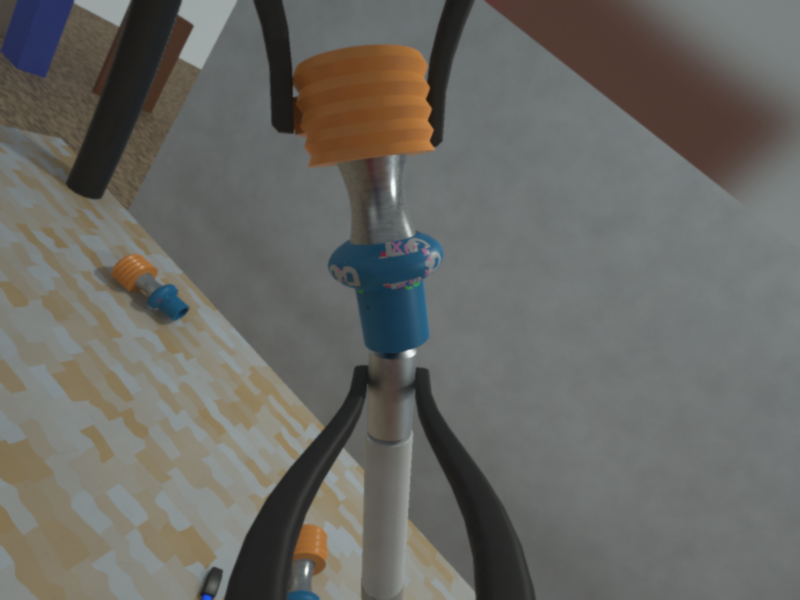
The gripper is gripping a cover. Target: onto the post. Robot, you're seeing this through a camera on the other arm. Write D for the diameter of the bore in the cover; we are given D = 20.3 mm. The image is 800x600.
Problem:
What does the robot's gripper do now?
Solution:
Swing the cover's rear end 10° right and 3° to the far side, pivoting on its leading end. Move the cover 1.5 mm left and 3.6 mm to the far side. Then guide it straight on.
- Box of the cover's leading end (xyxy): [364, 325, 429, 353]
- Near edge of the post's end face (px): (392, 352)
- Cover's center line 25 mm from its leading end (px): (388, 278)
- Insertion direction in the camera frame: [-0.05, 0.96, 0.27]
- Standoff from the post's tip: 4.3 mm
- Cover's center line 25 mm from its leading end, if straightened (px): (399, 276)
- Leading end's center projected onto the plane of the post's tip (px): (396, 348)
